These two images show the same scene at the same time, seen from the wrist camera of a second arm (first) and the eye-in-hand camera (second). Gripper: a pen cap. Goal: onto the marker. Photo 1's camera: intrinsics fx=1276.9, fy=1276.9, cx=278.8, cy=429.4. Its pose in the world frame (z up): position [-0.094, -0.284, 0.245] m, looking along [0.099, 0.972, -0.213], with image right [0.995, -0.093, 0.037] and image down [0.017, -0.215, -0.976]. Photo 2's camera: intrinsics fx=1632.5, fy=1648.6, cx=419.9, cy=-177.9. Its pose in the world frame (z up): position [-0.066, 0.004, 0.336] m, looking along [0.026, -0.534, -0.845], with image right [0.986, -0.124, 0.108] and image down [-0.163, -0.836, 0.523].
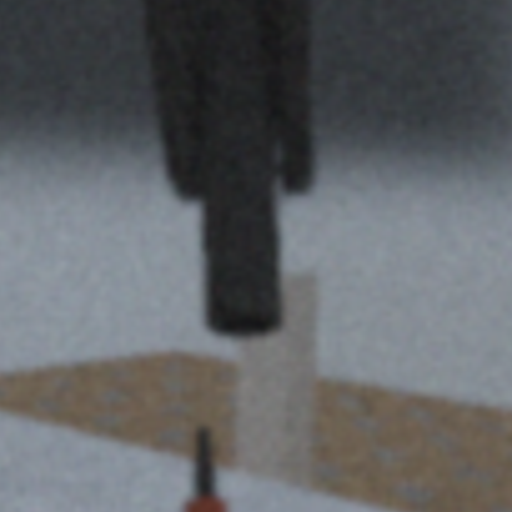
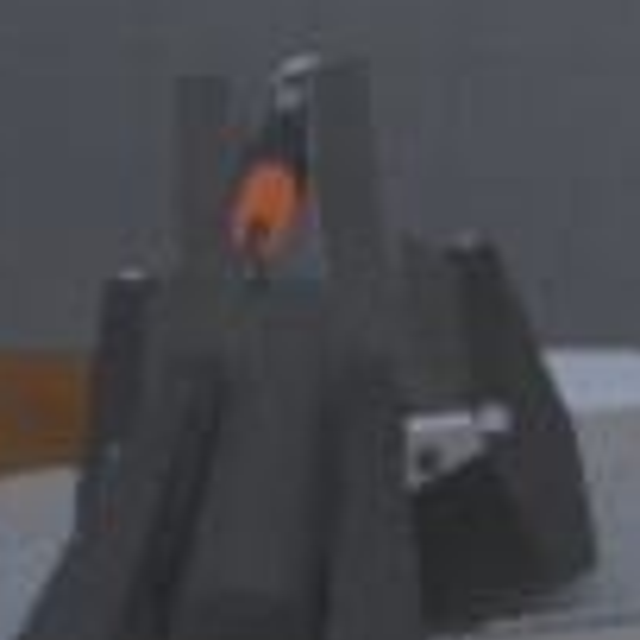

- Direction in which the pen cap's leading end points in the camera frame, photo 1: [0.04, 0.96, -0.27]
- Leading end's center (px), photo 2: [295, 327]
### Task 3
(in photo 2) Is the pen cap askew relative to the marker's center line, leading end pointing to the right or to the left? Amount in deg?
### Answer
Left, 1°
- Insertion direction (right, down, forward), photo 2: [0.01, -0.07, 1.00]
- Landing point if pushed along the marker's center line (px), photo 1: [248, 419]
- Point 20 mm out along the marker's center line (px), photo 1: [197, 282]
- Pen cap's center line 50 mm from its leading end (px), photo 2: [249, 602]
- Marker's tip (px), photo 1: [202, 429]
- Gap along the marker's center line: 12.5 mm
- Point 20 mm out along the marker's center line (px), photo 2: [225, 328]
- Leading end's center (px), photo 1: [243, 325]
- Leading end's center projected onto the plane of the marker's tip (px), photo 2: [305, 283]
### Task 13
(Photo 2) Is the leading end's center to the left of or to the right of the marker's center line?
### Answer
Right
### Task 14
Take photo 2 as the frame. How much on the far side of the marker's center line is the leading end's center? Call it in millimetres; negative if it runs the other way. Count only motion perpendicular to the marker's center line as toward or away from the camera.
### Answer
1.1
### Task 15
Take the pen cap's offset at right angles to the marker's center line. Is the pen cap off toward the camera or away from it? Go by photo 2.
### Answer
away
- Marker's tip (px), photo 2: [249, 257]
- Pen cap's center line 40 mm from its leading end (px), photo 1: [235, 48]
